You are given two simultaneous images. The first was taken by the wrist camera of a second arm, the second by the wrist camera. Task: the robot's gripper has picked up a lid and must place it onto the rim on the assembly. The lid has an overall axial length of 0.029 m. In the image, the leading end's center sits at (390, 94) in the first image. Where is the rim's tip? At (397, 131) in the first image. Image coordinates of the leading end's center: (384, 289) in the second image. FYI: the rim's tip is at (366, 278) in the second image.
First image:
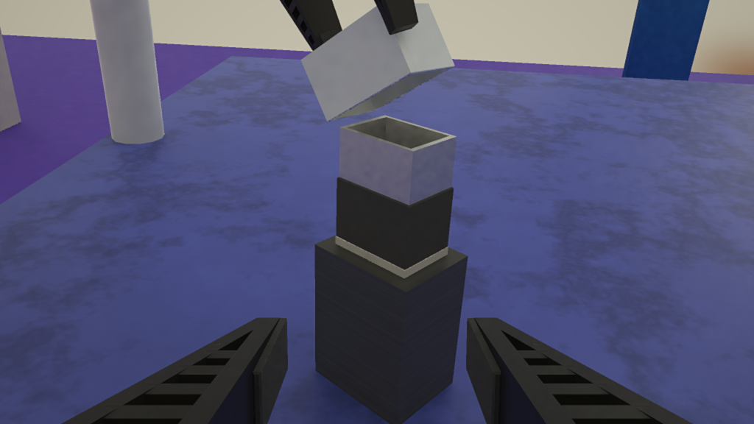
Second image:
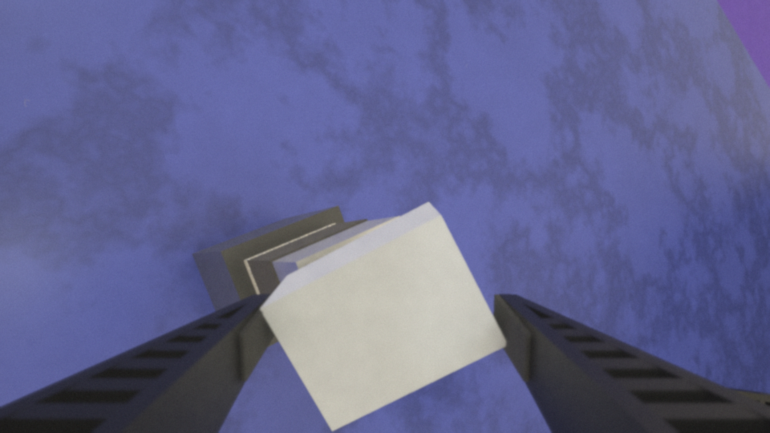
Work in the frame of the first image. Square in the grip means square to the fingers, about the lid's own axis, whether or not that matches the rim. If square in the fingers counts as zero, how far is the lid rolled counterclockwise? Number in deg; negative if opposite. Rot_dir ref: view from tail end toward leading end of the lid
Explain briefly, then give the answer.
Across its leading end, its midline runs from (352, 116) to (434, 69)
Square in the fingers, that would run from (370, 110) to (414, 74)
So it's rolled about 28° counterclockwise
Final answer: 28
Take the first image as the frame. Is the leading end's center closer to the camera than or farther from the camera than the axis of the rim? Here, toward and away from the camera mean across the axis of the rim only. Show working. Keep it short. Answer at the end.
The first image: leading end at (390, 94), rim at (397, 131)
The second image: leading end at (384, 289), rim at (366, 278)
Let g be the gap along the axis, d the offset away from the first image's camera, and s the offset to the right in the first image
s ≈ -3.8 mm
In the first image it looks 15.7 mm out along the axis: 0.95 g + 0.3 d = 15.7
In the second image it looks 5.7 mm out along the axis: 0.49 g - 0.81 d + 0.32 s = 5.7
Solving: g = 16.1 mm, d = 1.2 mm
Final answer: Farther
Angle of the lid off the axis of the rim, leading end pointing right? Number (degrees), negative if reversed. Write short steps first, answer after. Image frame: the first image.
Leading end at (390, 94)
20 mm back along its center line: (372, 51)
If it were straight, that would be at (393, 46)
The difference has a component of 21.0 px left
At about 2.38 px/mm, that's 21.0 / 2.38 = 8.8 mm
Its tail end leans asin(8.8 / 20) = 26° that way, so its leading end points right
Final answer: 26
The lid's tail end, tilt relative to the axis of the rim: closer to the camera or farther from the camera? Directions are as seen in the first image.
Farther
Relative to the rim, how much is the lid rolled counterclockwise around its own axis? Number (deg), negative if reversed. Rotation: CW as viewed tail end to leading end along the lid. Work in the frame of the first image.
9
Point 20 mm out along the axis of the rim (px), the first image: (400, 86)
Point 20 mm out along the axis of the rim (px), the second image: (399, 280)
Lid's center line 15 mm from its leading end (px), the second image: (384, 306)
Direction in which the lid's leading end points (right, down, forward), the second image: [0.00, -0.14, 0.99]
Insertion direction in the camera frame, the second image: [-0.53, 0.09, 0.84]
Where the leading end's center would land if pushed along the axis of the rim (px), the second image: (359, 286)
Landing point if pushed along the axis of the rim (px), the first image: (389, 130)
